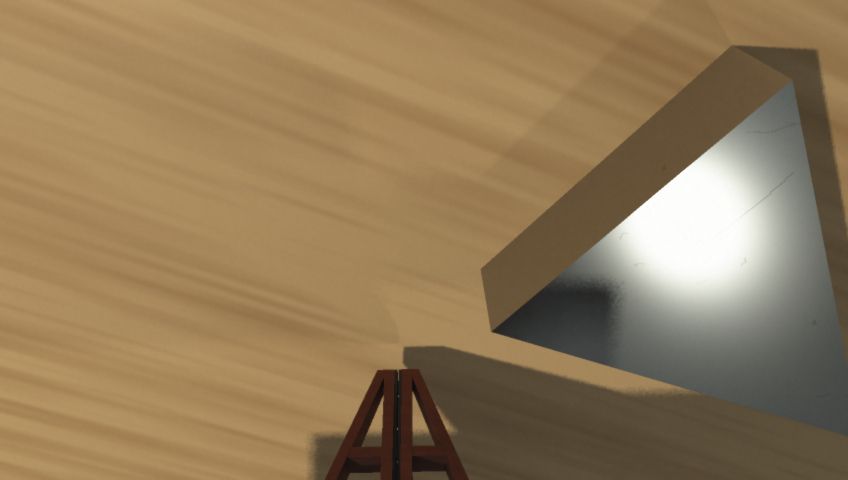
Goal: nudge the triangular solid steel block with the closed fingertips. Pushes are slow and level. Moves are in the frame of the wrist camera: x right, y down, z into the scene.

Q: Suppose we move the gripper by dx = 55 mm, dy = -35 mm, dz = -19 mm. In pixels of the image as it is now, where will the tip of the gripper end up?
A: [714, 196]

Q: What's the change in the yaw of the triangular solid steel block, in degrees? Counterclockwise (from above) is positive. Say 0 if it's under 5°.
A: -41
